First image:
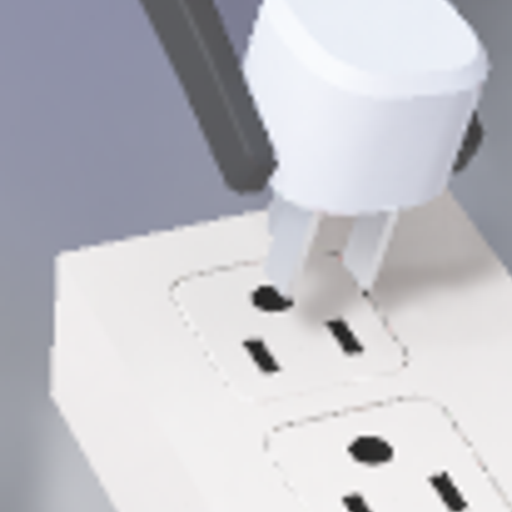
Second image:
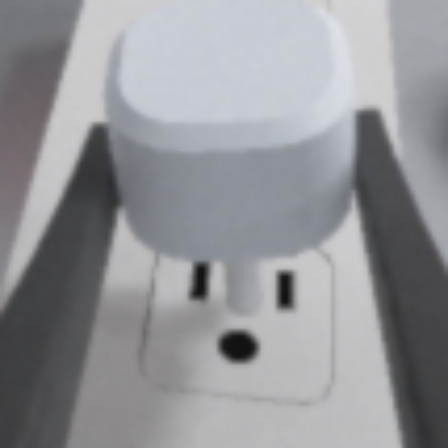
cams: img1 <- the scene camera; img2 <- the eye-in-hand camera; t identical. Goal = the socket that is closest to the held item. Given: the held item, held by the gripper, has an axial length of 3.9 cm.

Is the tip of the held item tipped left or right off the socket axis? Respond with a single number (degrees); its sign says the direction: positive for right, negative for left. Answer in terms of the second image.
11
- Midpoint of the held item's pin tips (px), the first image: [299, 258]
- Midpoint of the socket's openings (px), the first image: [288, 324]
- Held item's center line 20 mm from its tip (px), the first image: [340, 137]
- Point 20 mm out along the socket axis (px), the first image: [302, 207]
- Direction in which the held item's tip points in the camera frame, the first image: [-0.20, 0.67, 0.71]
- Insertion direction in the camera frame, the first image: [-0.01, 0.67, 0.74]
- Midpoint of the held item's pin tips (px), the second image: [244, 272]
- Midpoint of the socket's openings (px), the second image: [241, 313]
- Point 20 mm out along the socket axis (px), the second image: [260, 227]
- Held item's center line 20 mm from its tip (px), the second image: [236, 170]
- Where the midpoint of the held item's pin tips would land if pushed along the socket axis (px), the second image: [235, 316]
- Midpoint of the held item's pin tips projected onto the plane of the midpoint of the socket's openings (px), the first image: [292, 319]

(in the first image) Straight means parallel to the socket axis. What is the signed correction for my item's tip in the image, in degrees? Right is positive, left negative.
10°

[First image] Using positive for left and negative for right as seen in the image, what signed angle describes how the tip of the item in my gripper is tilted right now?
10°
